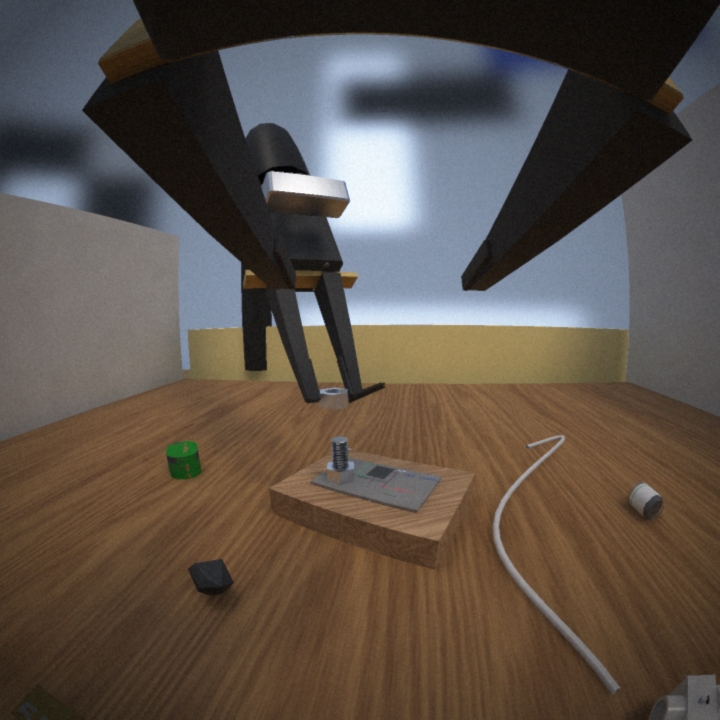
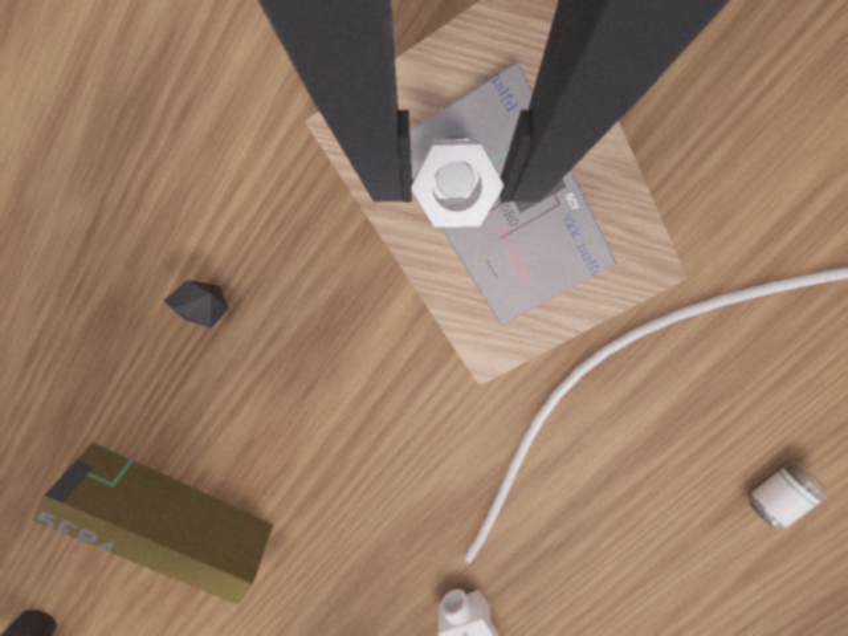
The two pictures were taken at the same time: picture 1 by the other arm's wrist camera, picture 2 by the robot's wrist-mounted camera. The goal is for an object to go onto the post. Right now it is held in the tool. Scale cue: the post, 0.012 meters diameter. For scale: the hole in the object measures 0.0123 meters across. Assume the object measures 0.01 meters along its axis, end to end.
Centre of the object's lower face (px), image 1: x=334, y=405
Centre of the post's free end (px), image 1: x=339, y=439
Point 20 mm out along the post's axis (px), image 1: x=338, y=412
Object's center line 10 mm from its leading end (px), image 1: x=333, y=391
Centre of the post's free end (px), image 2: x=455, y=179
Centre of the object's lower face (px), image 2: x=455, y=179
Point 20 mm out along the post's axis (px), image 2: x=459, y=192
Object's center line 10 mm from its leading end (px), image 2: x=457, y=186
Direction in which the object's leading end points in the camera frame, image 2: [0.00, -0.41, 0.91]
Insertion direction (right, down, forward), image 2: [0.00, -0.41, 0.91]
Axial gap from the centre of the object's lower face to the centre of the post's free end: 2.41 cm
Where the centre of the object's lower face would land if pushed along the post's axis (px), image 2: x=450, y=165
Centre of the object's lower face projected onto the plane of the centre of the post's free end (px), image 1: x=335, y=437
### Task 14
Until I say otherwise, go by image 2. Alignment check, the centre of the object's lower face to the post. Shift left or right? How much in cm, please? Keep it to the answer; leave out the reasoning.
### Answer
Right, 0.14 cm
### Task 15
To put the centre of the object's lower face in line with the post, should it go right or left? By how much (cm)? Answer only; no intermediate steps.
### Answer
Right, 0.14 cm
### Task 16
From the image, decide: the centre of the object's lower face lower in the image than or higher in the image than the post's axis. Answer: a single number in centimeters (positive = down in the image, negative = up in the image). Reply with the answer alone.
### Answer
-0.41
